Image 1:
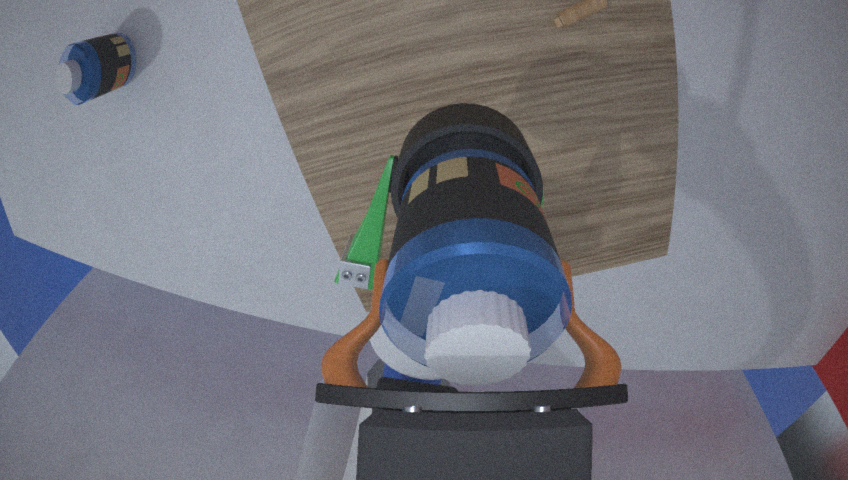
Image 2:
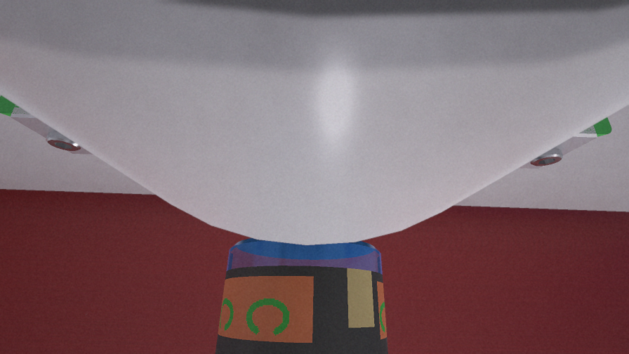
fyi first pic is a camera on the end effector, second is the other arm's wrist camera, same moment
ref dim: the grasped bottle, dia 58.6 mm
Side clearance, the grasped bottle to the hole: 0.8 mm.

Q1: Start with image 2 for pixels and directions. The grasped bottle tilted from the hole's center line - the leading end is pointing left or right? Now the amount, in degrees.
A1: 0°
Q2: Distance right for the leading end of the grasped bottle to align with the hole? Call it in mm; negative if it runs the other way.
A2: 0.3
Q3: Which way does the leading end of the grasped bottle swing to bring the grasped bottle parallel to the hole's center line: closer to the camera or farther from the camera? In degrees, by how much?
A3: 0°
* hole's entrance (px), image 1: (467, 197)
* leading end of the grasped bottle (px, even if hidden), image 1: (469, 210)
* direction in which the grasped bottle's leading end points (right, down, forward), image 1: [0.07, -0.59, 0.81]
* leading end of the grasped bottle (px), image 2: (305, 249)
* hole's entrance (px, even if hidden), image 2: (307, 221)
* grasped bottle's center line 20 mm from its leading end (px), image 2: (303, 304)
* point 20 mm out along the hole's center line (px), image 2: (305, 271)
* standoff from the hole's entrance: 11.6 mm
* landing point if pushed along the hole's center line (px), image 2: (306, 221)
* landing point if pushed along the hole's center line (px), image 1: (468, 196)
